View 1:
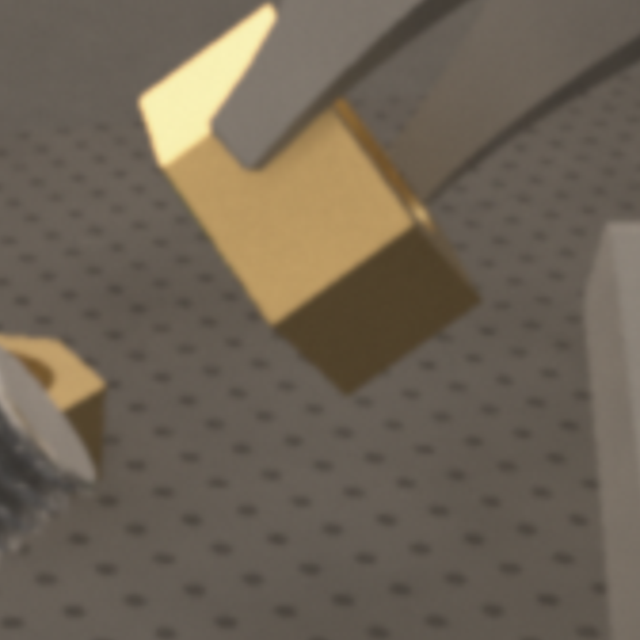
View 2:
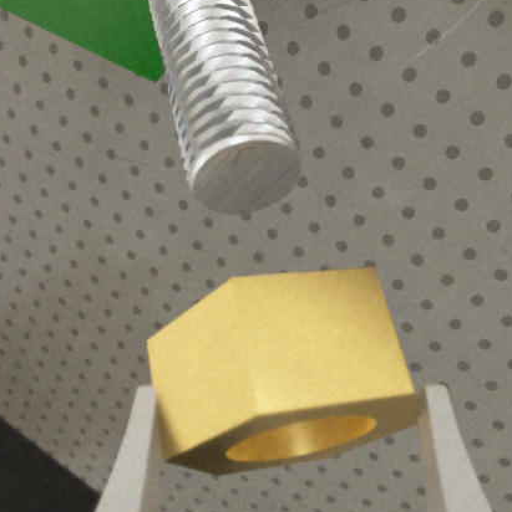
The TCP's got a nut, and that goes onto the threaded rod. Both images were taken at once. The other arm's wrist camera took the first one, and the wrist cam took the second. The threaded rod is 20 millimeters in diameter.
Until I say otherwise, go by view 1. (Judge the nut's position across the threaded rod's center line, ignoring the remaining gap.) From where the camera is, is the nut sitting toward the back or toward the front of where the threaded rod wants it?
front

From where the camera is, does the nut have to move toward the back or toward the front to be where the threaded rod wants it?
back

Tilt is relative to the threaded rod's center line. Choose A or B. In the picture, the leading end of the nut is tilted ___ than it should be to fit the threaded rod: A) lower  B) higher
B

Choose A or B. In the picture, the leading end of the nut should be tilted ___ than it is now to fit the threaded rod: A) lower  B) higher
A

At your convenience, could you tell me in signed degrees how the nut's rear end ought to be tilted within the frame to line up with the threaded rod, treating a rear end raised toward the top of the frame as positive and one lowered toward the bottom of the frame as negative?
+3°

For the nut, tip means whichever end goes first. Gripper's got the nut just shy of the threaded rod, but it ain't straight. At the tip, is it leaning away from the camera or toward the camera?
Away

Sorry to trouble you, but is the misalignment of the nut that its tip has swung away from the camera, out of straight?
Yes
